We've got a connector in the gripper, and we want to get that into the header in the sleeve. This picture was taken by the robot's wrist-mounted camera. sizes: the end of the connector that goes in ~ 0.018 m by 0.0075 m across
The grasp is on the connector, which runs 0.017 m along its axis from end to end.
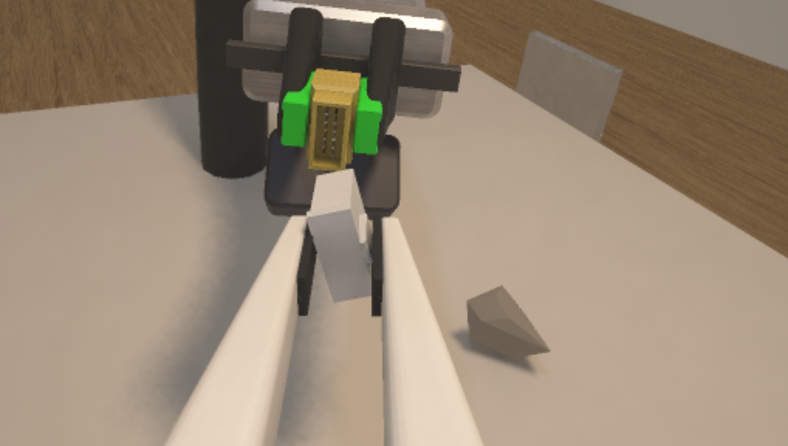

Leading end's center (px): [345, 208]
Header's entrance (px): [328, 137]
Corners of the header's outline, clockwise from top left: [317, 105], [345, 108], [340, 168], [312, 165]
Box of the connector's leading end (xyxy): [317, 167, 372, 246]
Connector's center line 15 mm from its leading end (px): [342, 251]
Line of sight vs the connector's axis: 31.8 degrees
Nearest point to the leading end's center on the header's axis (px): [311, 214]
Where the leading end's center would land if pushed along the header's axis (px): [354, 132]
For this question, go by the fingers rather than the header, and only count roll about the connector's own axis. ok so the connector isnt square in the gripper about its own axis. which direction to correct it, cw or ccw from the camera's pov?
cw
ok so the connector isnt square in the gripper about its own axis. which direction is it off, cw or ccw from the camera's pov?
ccw
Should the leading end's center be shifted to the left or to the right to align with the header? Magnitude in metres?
Left, 0.007 m
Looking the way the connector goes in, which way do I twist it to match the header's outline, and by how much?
Clockwise, 19.0°
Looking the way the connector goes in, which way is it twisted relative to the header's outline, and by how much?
Counterclockwise, 19.0°
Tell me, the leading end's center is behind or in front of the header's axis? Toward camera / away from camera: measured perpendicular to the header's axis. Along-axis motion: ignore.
In front
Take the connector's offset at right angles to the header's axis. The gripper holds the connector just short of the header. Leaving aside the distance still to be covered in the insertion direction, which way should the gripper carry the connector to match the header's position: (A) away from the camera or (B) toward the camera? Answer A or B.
A
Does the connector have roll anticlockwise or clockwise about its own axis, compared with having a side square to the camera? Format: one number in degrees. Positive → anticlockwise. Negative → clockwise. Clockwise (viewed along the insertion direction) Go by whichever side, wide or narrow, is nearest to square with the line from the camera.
18.1
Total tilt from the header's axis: 1.2 degrees
